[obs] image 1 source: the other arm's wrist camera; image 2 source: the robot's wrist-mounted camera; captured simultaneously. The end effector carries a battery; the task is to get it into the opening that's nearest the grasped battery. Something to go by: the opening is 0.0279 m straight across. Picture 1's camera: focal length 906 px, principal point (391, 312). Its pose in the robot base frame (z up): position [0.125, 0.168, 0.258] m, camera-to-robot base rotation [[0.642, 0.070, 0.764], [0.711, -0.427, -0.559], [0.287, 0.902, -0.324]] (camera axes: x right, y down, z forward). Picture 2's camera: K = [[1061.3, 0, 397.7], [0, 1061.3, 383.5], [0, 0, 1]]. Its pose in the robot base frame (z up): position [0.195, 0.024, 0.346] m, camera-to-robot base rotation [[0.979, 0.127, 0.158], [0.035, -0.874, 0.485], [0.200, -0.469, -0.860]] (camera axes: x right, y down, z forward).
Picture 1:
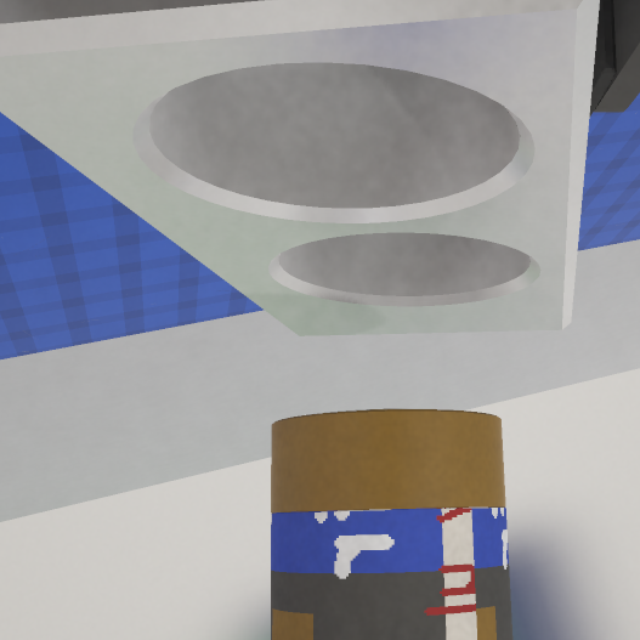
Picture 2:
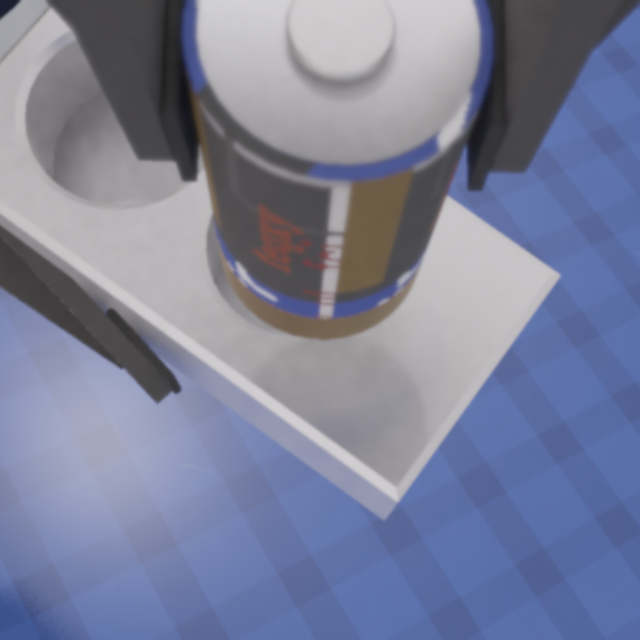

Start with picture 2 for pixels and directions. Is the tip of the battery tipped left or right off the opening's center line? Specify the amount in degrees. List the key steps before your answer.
Tip at (321, 243)
50 mm back along its center line: (340, 32)
If it were straight, that would be at (320, 43)
The difference has a component of 20.6 px right
At about 12.12 px/mm, that's 20.6 / 12.12 = 1.7 mm
Its rear end leans asin(1.7 / 50) = 2° that way, so its tip points left
Final answer: 2° left

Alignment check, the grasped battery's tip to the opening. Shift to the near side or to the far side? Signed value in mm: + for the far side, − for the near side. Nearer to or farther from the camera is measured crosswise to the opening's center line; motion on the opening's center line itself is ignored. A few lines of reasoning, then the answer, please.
Picture 2: tip at (321, 243), opening at (302, 242)
Picture 1: tip at (386, 420), opening at (404, 274)
Let g be the gap along the axis, d the offset away from picture 2's camera, and s the offset to the right in picture 2
s ≈ 2.6 mm
In picture 2 it looks -0.2 mm out along the axis: 0.33 g + 0.94 d - 0.02 s = -0.2
In picture 1 it looks 16.6 mm out along the axis: 0.96 g - 0.2 d + 0.18 s = 16.6
Solving: g = 15.6 mm, d = -5.6 mm
Final answer: 5.6

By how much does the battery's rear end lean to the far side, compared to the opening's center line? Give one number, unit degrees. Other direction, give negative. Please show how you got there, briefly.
Tip at (321, 243)
50 mm back along its center line: (340, 32)
If it were straight, that would be at (320, 43)
The difference has a component of 10.3 px to the far side
At about 11.08 px/mm, that's 10.3 / 11.08 = 0.9 mm
Its rear end leans asin(0.9 / 50) = 1° that way, so its tip points to the near side
Final answer: 1

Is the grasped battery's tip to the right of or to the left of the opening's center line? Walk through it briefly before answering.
Tip at (321, 243), opening at (302, 242)
Gap along the axis ≈ 15.6 mm
Pushed straight in, it lands at (322, 279)
Its miss has a component of 18.0 px right
Scale that way ≈ 7.0 px/mm
Offset = 18.0 / 7.0 = 2.6 mm
Final answer: right
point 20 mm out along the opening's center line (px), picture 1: (402, 456)
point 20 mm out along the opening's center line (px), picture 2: (299, 189)
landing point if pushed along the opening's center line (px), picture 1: (388, 288)
